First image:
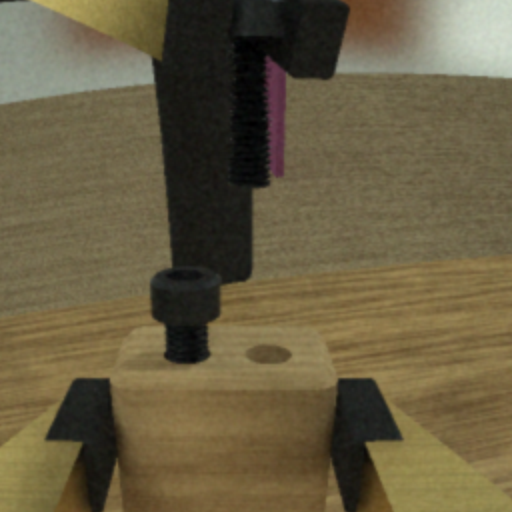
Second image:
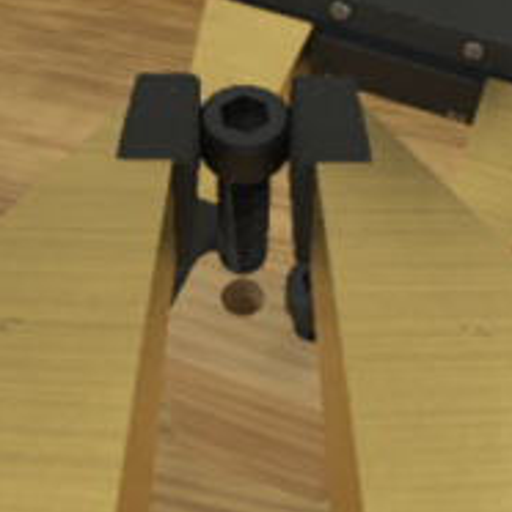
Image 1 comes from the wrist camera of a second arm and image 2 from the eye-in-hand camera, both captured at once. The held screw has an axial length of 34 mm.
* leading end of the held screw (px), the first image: (249, 185)
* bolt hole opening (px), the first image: (268, 354)
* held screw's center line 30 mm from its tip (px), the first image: (250, 18)
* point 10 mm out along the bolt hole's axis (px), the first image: (269, 302)
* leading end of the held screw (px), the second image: (242, 255)
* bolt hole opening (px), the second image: (243, 297)
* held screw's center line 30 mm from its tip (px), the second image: (244, 132)
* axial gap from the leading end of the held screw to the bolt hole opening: 0.0293 m
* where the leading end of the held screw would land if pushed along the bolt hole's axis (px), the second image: (241, 341)
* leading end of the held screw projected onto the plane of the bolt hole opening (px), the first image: (247, 334)
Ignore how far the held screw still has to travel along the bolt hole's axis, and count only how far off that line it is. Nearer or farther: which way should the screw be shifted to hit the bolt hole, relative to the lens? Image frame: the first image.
Nearer
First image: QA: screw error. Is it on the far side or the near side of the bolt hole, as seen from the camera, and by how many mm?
Far side, 8.8 mm
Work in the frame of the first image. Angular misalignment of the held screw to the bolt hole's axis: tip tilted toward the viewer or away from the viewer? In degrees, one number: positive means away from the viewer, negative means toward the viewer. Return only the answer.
0
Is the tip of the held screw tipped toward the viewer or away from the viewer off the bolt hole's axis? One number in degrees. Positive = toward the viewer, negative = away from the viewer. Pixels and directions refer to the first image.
0
